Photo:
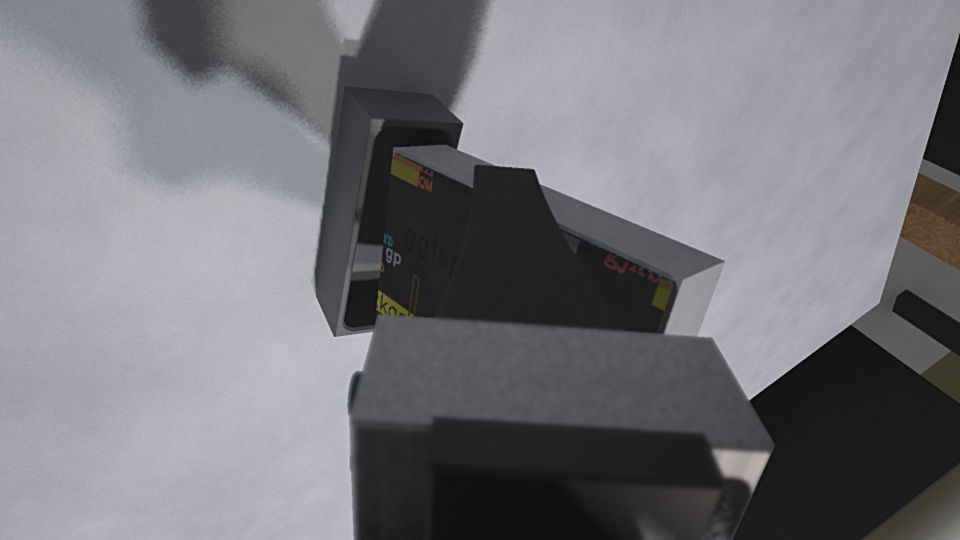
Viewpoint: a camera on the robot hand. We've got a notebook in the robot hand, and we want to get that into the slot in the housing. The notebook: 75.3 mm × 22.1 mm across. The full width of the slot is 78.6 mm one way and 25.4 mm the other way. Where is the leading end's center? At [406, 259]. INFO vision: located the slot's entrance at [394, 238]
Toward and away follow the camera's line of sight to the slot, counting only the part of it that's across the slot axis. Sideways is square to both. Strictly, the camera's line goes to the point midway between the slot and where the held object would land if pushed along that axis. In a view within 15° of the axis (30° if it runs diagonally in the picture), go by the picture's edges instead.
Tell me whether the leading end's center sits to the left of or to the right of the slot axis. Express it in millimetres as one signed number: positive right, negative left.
-0.7
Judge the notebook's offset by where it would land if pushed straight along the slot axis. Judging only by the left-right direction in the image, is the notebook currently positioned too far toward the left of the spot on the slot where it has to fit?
Yes
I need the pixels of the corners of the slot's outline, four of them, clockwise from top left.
[378, 127], [454, 131], [407, 322], [343, 330]
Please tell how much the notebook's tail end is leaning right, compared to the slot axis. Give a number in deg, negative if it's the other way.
17
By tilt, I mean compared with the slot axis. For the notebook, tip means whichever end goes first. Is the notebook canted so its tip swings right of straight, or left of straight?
Left
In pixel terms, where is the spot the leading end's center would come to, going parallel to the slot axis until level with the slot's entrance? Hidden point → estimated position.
[393, 240]
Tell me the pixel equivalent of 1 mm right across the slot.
3.0
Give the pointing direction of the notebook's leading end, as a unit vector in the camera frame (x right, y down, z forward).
[-0.70, -0.40, 0.59]
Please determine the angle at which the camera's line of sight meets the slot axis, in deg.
40°
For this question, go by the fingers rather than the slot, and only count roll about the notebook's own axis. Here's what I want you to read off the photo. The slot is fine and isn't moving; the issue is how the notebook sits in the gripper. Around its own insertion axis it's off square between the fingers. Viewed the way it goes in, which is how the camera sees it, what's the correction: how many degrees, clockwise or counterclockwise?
7 degrees counterclockwise
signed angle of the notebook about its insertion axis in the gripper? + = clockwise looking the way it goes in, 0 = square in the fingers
+7°
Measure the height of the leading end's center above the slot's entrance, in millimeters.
11.8 mm
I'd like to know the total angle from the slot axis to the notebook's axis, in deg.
17°
